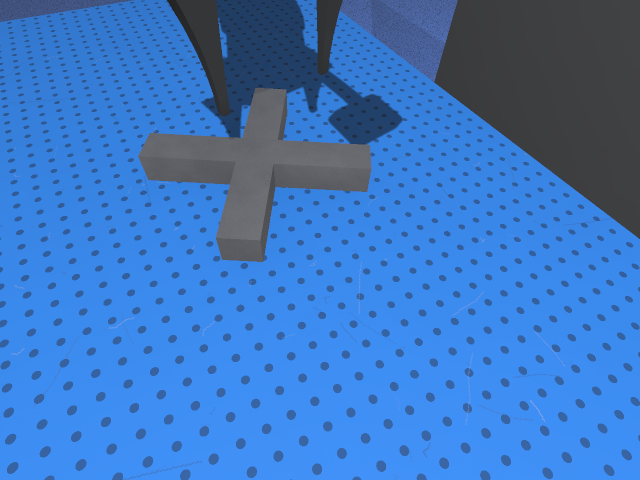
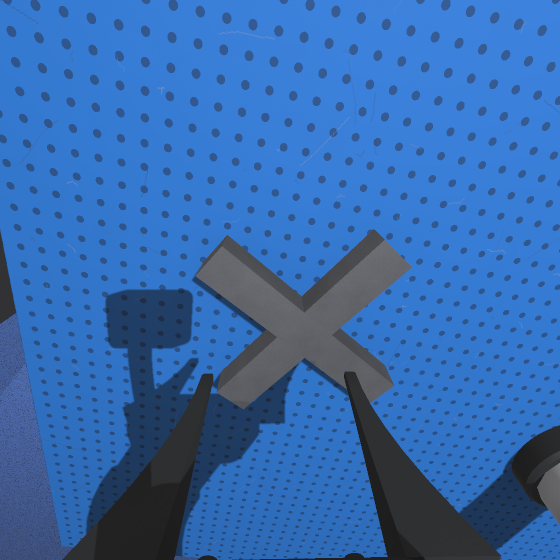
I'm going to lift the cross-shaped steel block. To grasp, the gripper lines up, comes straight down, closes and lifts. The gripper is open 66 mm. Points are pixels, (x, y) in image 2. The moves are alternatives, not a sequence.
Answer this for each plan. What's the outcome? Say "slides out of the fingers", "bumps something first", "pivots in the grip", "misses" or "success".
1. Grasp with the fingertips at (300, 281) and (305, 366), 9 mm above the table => success
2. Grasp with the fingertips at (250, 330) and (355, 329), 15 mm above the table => success
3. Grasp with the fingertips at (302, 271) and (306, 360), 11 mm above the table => success
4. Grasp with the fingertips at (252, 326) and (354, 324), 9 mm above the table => success
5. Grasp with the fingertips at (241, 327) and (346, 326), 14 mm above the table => success
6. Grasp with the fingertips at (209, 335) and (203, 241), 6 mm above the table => slides out of the fingers
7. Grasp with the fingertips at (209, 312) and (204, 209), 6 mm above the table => slides out of the fingers
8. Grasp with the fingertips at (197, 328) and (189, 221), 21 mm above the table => misses
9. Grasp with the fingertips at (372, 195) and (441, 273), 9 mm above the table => misses
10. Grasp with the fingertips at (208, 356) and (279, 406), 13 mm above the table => pivots in the grip
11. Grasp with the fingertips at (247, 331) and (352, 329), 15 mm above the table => success
